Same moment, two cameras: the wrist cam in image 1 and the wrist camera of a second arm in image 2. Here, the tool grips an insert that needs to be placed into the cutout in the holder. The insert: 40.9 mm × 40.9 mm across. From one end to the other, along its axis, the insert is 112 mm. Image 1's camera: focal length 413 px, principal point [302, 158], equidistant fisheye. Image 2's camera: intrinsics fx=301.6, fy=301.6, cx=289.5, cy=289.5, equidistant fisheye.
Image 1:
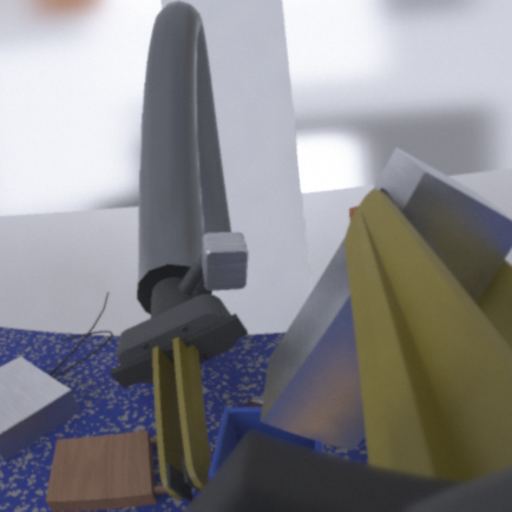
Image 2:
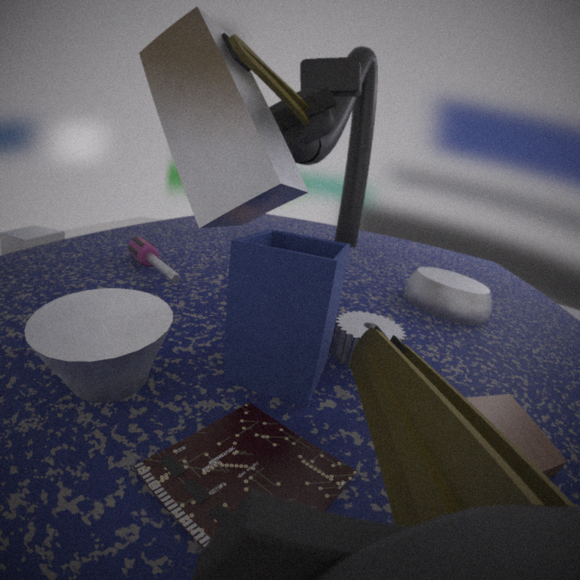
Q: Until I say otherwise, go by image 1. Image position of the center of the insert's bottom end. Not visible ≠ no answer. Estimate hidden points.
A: [307, 403]
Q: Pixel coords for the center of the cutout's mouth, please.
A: [268, 438]
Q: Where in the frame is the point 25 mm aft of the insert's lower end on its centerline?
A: [336, 366]
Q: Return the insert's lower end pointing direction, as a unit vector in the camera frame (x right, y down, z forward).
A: [-0.46, 0.87, 0.18]
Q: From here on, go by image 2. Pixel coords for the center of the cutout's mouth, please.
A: [297, 241]
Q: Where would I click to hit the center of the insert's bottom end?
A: [257, 208]
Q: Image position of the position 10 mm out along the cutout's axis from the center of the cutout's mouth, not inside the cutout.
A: [300, 221]
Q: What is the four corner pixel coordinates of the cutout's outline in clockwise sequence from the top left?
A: [238, 240], [272, 230], [345, 243], [332, 258]
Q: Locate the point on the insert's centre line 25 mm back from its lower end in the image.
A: [238, 161]
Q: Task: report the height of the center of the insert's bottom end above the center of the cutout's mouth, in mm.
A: 13.8
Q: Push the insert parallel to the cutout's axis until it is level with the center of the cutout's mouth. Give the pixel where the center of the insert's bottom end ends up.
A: [254, 237]
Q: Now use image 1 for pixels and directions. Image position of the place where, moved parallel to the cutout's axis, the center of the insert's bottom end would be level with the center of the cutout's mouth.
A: [310, 425]
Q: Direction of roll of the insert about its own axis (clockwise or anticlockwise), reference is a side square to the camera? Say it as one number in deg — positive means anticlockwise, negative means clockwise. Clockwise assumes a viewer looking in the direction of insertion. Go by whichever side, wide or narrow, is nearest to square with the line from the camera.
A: 25.1
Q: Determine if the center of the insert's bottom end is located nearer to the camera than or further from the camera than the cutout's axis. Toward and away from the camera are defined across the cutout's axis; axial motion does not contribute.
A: further
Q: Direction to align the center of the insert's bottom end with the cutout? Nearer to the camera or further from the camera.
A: nearer
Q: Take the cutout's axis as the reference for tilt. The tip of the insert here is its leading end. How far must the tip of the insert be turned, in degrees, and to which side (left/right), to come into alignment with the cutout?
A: 32.1 degrees, right
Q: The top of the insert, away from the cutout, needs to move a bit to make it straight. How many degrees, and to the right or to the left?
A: 32.1° to the left
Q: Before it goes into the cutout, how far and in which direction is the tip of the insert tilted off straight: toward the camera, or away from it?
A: 9.5° away from the camera
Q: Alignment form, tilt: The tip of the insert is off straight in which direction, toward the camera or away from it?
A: The tip is off straight by 9.5° away from the camera.
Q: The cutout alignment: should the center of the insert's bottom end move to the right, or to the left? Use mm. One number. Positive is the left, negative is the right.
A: 19.6
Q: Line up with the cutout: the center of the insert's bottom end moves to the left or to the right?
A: left
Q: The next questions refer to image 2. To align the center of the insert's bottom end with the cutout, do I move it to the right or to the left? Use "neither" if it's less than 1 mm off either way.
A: right
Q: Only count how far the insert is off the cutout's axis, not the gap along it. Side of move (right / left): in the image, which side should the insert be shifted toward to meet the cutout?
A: Right
